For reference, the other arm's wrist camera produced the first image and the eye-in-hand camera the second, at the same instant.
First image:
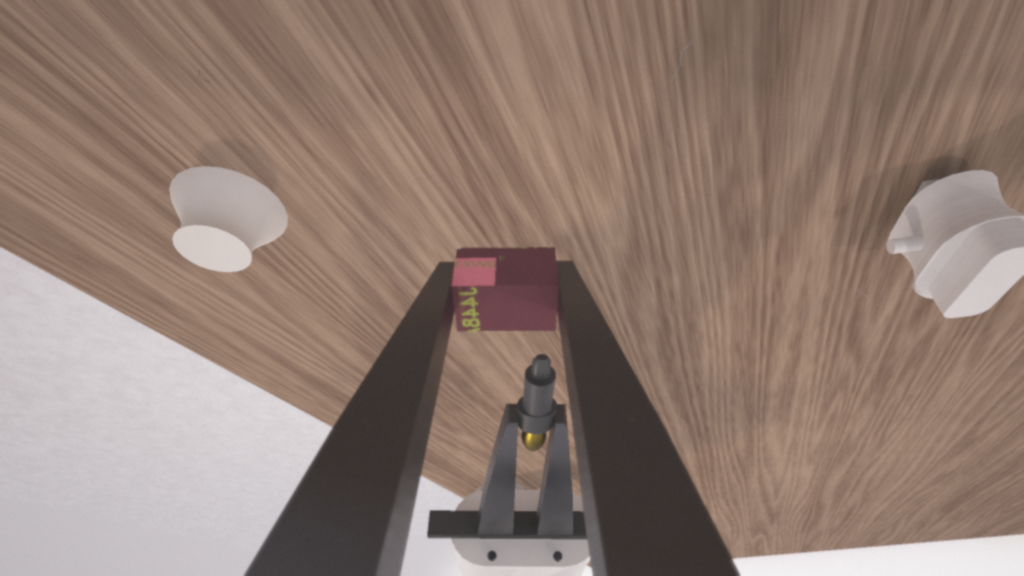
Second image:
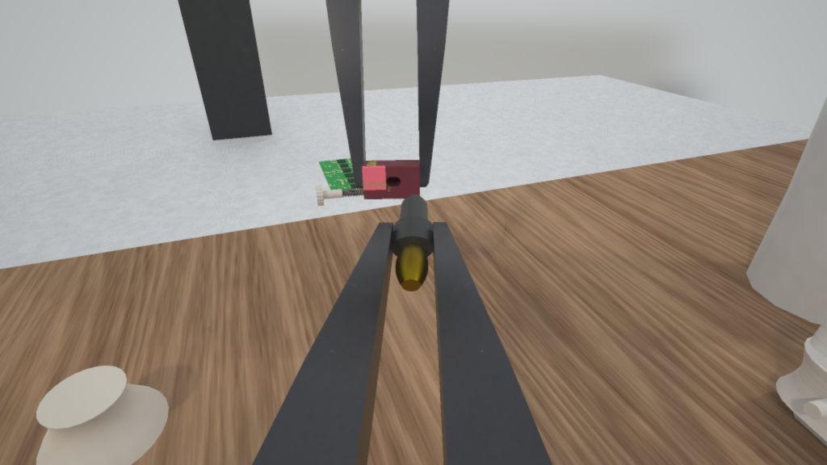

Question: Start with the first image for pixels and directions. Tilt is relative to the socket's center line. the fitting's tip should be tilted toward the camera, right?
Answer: no
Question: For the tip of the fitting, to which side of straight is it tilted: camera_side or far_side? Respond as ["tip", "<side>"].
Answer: ["tip", "camera_side"]
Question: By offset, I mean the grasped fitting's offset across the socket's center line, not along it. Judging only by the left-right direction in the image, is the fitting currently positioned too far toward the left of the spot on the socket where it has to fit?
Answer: No
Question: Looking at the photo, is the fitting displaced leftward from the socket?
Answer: No
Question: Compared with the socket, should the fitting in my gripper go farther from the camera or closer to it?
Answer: It should go closer to the camera.
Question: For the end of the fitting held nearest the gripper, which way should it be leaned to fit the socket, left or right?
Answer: right
